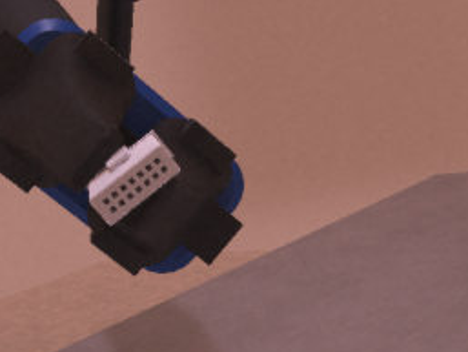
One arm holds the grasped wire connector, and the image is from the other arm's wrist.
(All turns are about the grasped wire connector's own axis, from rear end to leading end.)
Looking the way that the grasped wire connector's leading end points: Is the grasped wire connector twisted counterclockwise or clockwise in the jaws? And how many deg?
11° counterclockwise
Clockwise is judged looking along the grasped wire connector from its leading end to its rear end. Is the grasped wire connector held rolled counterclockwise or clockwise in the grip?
clockwise
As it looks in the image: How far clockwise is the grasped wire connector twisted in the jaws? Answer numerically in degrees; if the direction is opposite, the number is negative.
11
